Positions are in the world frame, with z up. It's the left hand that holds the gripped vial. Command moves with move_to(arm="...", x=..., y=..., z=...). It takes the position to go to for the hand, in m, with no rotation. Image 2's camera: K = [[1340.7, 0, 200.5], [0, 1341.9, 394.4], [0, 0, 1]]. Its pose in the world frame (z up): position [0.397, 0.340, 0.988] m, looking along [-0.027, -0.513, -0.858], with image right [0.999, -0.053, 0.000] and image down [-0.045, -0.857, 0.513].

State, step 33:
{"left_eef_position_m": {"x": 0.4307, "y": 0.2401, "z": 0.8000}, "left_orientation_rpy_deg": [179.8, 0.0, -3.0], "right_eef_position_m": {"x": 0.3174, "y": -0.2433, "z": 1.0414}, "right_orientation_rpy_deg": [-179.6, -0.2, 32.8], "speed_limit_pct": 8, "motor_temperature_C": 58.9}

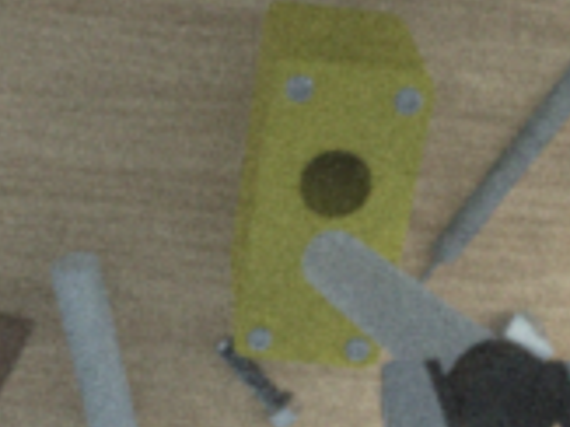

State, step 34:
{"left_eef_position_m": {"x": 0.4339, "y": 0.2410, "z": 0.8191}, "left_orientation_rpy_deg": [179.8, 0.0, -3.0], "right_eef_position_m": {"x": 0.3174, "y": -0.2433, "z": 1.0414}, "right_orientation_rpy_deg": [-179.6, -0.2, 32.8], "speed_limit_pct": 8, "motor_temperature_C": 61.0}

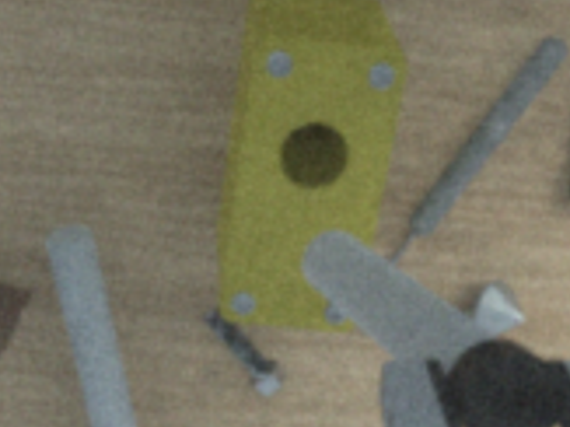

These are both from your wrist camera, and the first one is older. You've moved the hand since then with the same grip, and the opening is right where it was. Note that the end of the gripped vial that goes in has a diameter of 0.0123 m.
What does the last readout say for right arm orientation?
[-179.6, -0.2, 32.8]
